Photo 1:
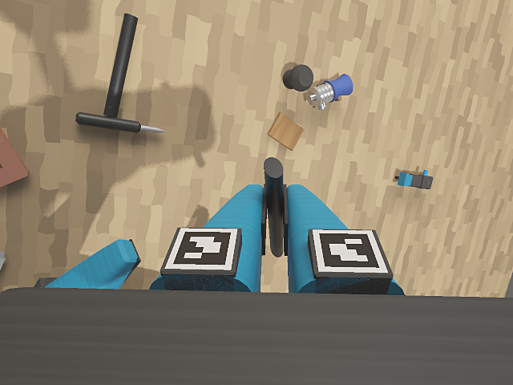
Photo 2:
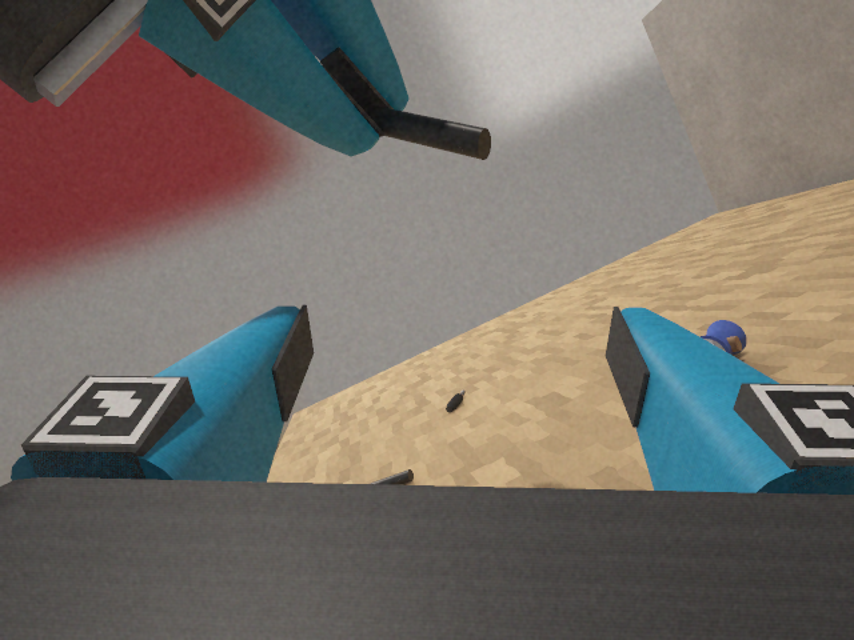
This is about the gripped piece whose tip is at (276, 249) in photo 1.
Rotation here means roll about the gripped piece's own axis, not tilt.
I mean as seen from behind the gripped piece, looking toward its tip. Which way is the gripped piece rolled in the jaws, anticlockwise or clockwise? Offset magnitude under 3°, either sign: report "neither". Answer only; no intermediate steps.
anticlockwise
